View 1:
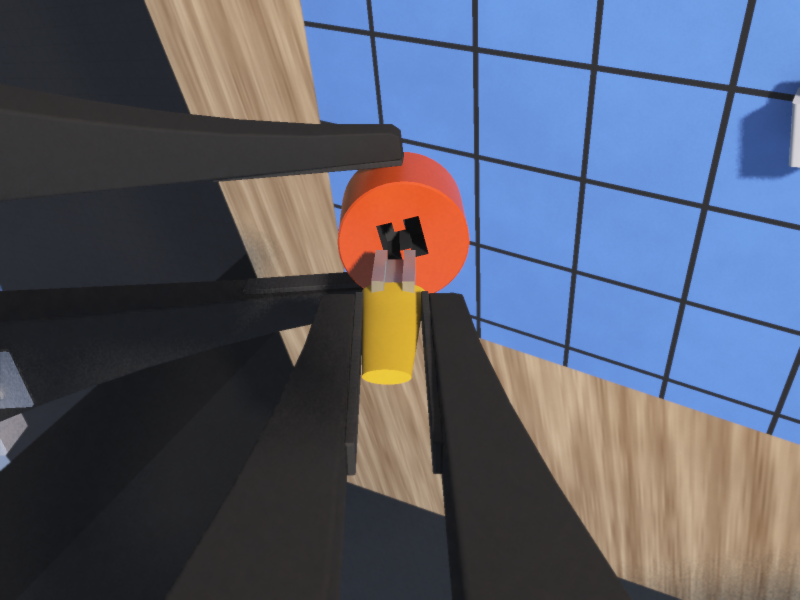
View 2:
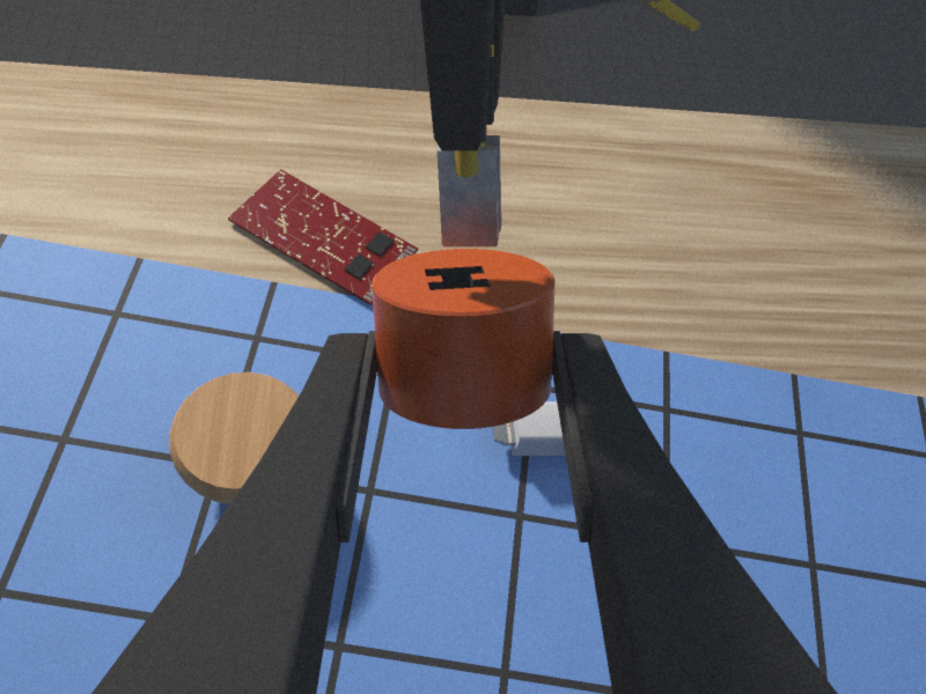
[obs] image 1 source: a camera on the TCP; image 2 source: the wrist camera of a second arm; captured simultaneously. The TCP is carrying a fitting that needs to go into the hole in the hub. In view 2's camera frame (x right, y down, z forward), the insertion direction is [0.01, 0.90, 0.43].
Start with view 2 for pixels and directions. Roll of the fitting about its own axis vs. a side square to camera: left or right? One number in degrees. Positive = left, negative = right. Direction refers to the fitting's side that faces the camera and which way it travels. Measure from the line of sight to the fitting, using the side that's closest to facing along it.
7

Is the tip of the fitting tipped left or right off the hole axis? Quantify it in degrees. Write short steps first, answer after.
Tip at [472, 237]
10 mm back along its center line: [470, 168]
If it were straight, that would be at [472, 167]
The difference has a component of 1.9 px left
At about 7.29 px/mm, that's 1.9 / 7.29 = 0.3 mm
Its tail end leans asin(0.3 / 10) = 2° that way, so its tip points right
Answer: Right, 2°

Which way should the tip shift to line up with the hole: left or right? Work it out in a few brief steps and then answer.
Tip at [472, 237], hole at [456, 277]
Gap along the axis ≈ 6.7 mm
Pushed straight in, it lands at [473, 281]
Its miss has a component of 16.2 px right
Scale that way ≈ 6.82 px/mm
Offset = 16.2 / 6.82 = 2.4 mm
Answer: Left

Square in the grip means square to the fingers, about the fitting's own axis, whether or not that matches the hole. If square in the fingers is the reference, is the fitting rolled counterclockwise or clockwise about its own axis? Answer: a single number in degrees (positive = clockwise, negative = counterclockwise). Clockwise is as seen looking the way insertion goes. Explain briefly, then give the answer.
Across its tip, its midline runs from [445, 237] to [499, 237]
Square in the fingers, that would run from [445, 237] to [499, 237]
So it's rolled about 0°
Answer: 0

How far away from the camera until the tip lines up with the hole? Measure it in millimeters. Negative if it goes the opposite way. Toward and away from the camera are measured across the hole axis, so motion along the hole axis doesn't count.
1.8

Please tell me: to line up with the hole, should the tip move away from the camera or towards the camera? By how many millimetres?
Away, 1.8 mm

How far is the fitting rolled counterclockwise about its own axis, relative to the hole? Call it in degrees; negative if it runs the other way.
-14

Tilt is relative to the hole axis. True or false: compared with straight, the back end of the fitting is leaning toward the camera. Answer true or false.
true

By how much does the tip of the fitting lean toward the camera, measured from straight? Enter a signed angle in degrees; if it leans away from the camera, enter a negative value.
-3°

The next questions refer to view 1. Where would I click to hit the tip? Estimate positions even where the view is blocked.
[395, 266]

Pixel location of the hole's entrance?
[402, 240]

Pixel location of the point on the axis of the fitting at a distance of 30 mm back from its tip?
[388, 349]

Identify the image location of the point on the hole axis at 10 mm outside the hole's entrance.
[403, 262]

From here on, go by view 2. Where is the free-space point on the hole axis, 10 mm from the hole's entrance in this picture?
[455, 211]

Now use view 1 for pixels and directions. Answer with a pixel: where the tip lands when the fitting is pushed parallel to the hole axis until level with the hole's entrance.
[395, 251]

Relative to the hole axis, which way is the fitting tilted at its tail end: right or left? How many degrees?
Left, 3°

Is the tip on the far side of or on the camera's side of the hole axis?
Far side
